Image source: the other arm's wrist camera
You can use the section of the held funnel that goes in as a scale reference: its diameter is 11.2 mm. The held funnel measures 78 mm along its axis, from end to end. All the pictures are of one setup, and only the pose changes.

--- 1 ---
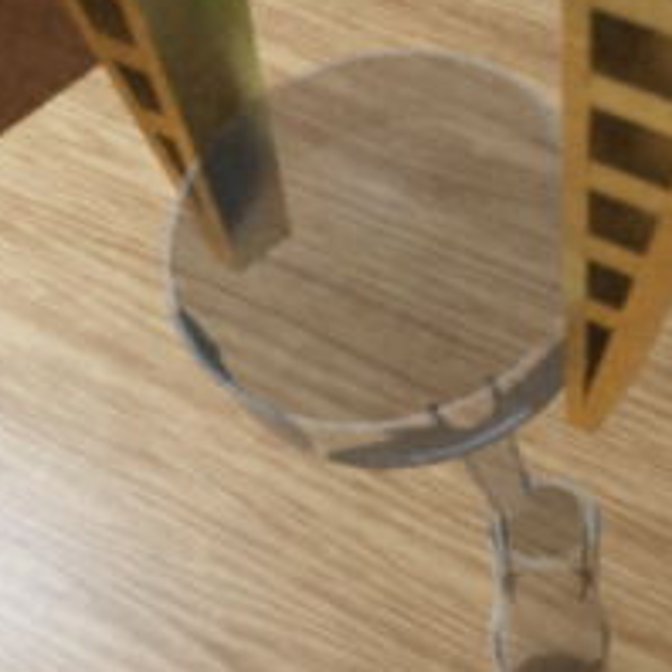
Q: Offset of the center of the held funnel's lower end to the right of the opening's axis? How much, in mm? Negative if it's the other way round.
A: -6
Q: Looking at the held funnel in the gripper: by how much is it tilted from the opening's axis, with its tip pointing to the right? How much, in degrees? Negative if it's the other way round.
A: 7.9
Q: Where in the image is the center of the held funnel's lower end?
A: [511, 496]
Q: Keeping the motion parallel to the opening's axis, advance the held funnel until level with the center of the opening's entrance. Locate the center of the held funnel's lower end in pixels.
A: [514, 521]

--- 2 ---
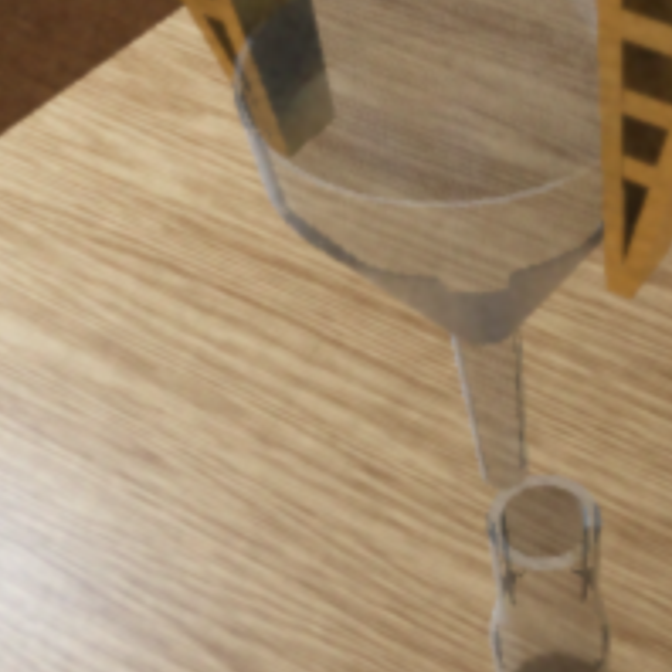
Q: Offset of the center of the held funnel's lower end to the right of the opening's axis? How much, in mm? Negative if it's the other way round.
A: -7
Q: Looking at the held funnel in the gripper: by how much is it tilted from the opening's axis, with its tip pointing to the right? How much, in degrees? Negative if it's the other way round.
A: 0.8
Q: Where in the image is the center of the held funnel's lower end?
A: [504, 470]
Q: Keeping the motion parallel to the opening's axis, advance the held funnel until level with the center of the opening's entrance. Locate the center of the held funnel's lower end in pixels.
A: [508, 504]

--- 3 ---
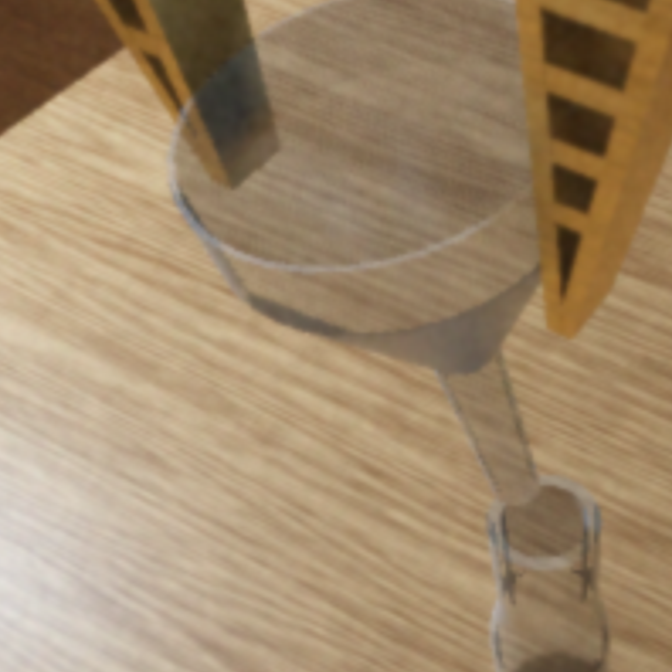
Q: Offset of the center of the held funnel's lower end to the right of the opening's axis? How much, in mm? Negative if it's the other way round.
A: -5
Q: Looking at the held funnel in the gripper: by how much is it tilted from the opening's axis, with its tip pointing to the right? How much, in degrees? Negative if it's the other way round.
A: 9.0
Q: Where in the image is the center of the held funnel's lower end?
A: [516, 485]
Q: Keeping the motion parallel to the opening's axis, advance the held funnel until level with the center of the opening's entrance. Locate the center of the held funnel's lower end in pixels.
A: [519, 513]

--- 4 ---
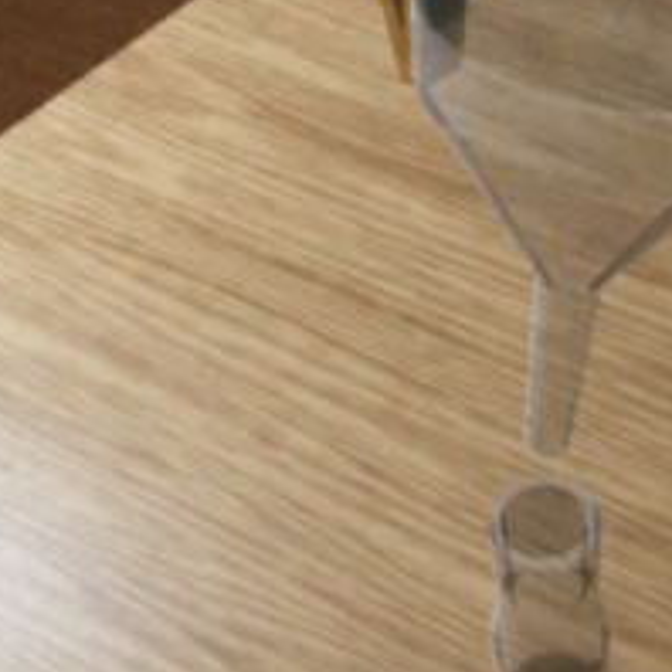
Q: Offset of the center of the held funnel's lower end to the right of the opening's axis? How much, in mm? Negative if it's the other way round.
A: 1
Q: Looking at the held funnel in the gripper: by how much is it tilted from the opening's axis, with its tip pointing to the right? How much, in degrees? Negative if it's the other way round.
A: -7.5
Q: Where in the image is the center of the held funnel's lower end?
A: [547, 440]
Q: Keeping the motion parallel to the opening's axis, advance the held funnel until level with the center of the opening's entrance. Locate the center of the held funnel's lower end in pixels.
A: [548, 470]

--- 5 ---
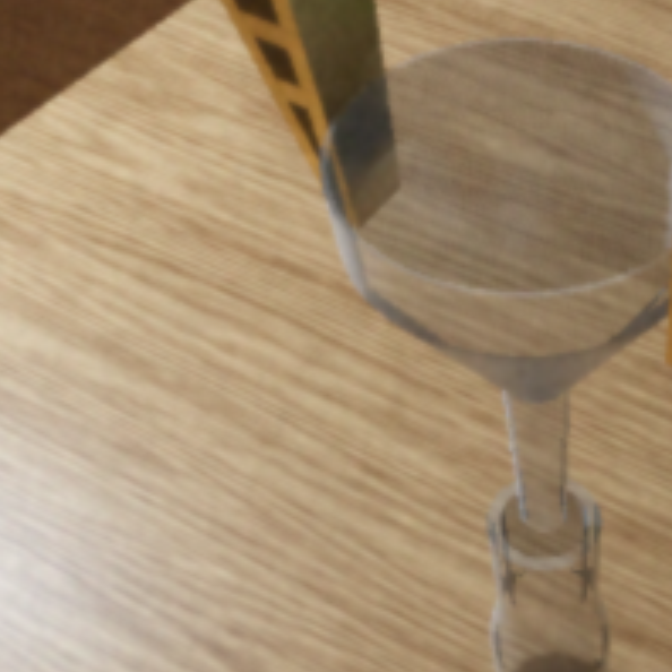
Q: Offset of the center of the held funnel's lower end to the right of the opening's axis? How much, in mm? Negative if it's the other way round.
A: 0
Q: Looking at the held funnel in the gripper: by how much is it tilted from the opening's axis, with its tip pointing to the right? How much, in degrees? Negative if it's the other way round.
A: 0.0
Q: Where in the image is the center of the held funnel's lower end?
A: [543, 513]
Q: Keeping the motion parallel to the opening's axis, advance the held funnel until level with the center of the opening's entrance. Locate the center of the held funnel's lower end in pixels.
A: [544, 520]

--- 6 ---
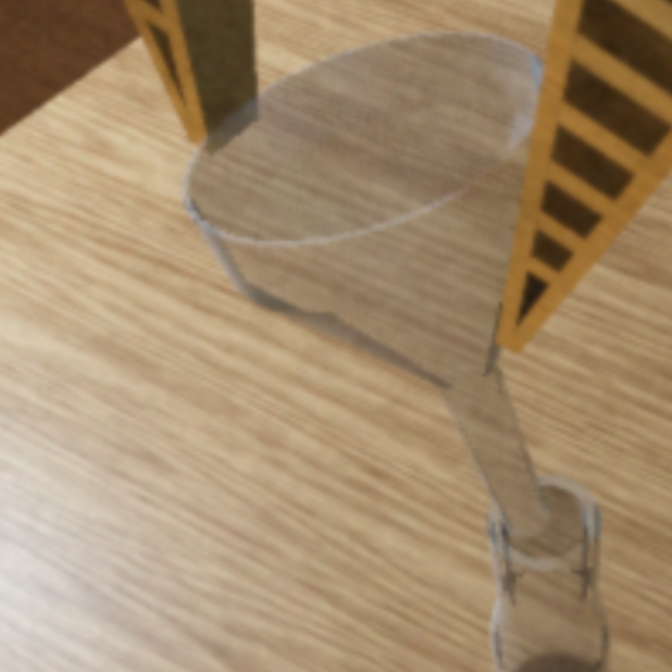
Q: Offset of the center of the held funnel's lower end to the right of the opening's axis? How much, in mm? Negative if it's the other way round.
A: -3
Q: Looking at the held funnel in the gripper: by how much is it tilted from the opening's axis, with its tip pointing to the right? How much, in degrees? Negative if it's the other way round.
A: 12.2
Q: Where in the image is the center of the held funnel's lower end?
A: [527, 519]
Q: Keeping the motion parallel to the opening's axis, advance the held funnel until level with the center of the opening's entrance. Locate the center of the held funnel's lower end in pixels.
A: [528, 528]

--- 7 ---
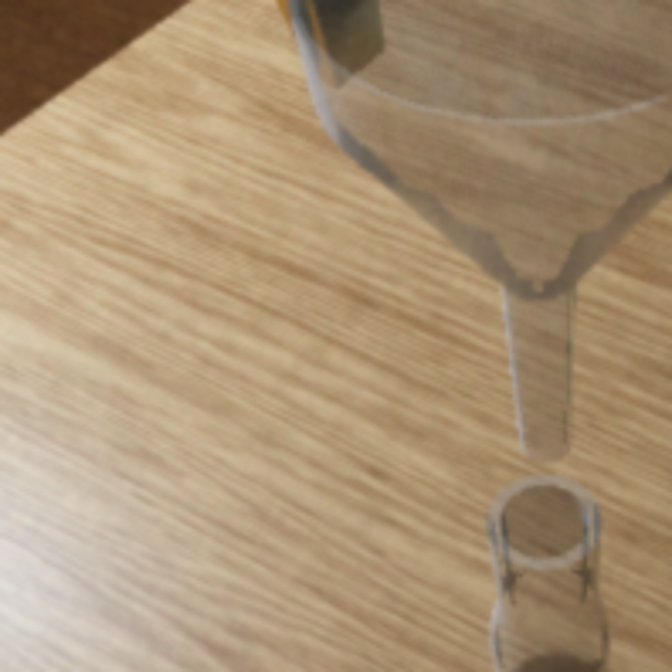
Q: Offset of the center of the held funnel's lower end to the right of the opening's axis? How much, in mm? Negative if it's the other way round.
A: 1
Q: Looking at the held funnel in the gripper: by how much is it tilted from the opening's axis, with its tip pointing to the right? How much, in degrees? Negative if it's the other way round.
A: -0.1
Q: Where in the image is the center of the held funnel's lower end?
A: [546, 443]
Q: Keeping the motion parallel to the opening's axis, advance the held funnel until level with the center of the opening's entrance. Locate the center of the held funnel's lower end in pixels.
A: [549, 513]

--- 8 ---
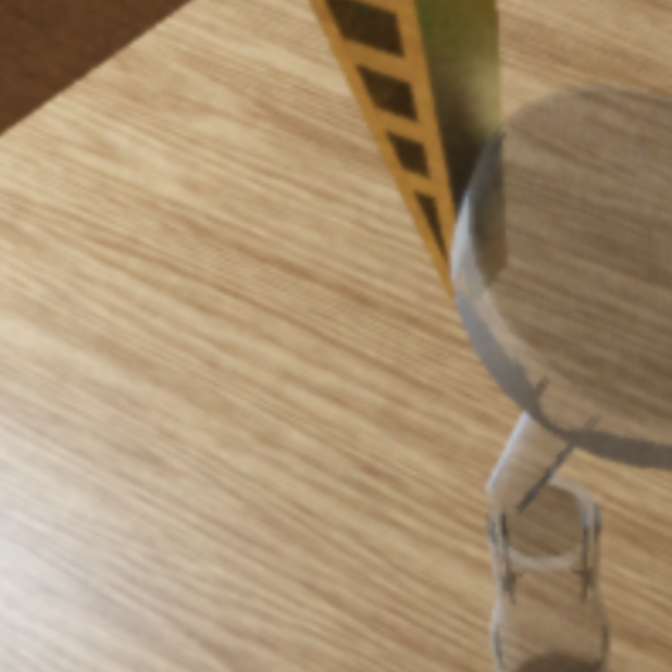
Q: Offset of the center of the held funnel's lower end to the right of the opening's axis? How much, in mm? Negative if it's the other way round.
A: -7
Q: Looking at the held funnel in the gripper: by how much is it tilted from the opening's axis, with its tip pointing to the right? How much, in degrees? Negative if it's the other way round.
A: -17.0
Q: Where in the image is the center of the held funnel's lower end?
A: [508, 493]
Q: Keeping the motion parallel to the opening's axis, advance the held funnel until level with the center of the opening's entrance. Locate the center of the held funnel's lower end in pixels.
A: [509, 501]
